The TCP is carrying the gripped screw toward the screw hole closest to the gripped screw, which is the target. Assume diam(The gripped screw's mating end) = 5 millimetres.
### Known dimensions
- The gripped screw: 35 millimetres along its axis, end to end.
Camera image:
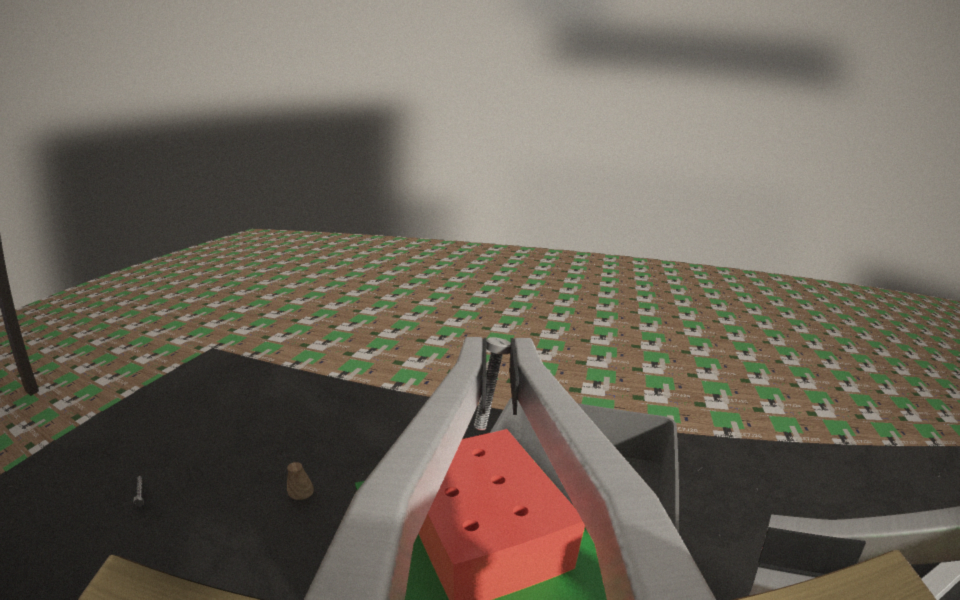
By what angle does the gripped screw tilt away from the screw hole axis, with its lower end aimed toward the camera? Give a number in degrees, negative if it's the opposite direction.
8

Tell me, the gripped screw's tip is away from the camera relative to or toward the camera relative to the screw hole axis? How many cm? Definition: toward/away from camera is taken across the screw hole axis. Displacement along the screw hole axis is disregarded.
away, 0.36 cm

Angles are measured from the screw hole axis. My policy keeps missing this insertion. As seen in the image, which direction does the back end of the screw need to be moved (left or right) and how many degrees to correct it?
Left, 11 degrees

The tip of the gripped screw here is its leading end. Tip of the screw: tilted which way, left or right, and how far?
11° to the left
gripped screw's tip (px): [479, 427]
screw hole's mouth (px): [478, 452]
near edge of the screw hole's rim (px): [478, 456]
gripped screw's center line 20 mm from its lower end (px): [490, 380]
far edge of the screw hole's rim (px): [479, 448]
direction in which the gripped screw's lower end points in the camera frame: [-0.20, 0.96, 0.18]
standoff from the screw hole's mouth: 0.98 cm
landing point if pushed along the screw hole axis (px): [479, 447]
